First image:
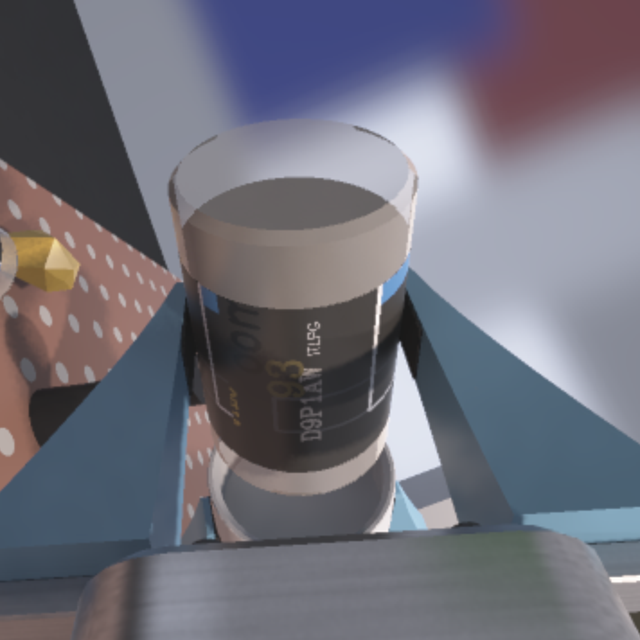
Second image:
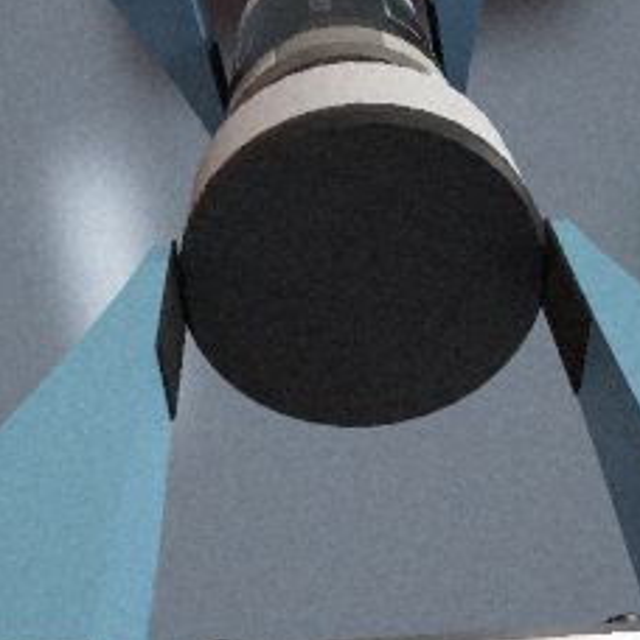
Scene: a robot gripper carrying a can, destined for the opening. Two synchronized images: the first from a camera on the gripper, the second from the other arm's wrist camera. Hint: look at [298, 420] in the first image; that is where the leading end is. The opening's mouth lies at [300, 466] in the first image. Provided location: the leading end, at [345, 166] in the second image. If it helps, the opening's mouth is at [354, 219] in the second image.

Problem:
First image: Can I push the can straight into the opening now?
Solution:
Yes. It's lined up and straight, so guide it straight in.
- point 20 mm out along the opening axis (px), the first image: [299, 427]
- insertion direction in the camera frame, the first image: [0.06, 0.77, 0.63]
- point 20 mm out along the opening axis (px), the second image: [348, 173]
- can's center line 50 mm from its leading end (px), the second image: [333, 83]
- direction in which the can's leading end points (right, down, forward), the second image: [0.04, 0.51, -0.86]
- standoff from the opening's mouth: 23 mm
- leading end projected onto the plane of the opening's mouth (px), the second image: [353, 219]
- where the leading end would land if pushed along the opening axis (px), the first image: [299, 466]
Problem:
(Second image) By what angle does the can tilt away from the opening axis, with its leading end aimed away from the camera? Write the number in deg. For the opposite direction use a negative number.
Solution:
0
